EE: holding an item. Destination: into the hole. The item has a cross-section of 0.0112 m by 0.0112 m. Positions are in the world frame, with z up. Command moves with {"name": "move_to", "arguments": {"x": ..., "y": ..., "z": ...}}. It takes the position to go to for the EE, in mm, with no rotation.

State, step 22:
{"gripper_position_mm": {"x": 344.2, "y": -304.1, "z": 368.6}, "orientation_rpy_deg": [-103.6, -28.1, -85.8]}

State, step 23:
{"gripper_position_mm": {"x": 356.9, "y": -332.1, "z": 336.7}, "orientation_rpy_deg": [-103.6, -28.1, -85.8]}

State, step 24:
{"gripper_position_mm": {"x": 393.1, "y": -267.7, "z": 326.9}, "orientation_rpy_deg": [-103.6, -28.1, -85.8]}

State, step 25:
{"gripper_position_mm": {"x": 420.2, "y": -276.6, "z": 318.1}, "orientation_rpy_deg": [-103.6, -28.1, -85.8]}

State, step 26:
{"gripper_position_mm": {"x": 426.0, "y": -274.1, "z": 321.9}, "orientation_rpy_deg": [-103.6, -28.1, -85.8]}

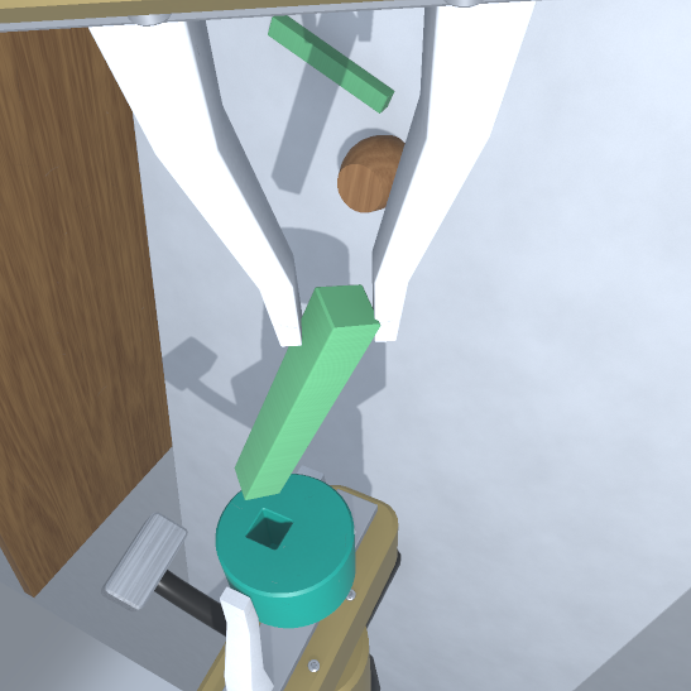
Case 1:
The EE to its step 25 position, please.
{"name": "move_to", "arguments": {"x": 420.2, "y": -276.6, "z": 318.1}}
